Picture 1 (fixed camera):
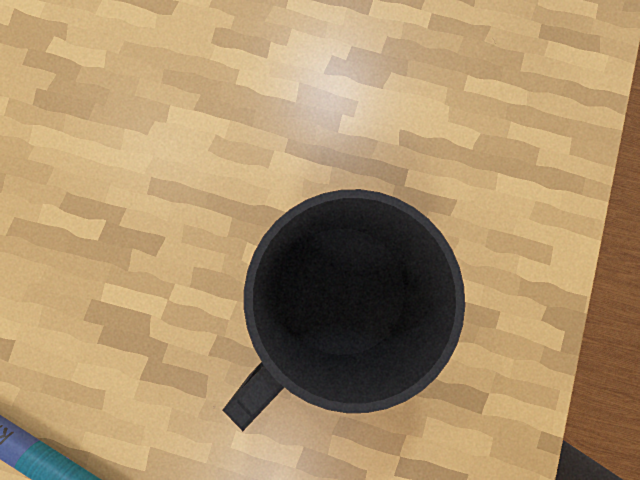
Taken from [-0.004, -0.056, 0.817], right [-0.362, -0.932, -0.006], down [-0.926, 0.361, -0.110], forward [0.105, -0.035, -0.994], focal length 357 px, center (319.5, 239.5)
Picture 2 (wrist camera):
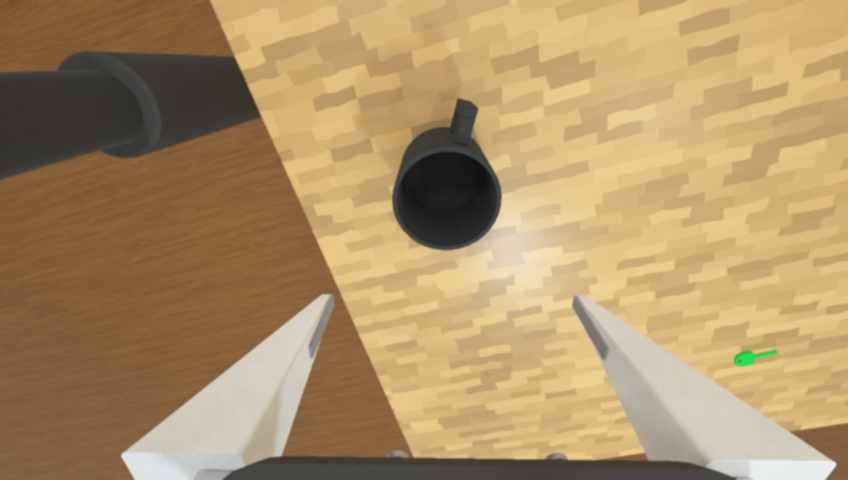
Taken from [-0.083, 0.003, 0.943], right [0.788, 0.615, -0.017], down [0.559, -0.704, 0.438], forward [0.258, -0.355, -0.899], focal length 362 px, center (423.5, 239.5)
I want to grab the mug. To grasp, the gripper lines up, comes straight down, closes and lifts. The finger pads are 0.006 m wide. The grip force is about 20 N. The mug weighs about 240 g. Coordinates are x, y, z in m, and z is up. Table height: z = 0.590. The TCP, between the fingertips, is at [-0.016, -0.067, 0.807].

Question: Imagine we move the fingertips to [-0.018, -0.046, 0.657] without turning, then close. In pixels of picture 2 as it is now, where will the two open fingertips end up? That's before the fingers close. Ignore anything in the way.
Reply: [390, 172] and [524, 172]

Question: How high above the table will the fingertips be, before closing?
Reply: 0.067 m

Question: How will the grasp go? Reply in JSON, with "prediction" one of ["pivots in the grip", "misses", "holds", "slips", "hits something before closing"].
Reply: {"prediction": "holds"}

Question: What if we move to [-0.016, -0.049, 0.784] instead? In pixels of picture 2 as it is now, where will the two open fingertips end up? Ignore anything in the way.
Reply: [363, 249] and [583, 249]

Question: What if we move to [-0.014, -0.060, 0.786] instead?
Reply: [353, 268] and [570, 269]

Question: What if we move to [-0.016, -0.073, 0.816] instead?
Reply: [321, 320] and [568, 321]

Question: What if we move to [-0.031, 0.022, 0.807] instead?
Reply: [426, 118] and [733, 116]
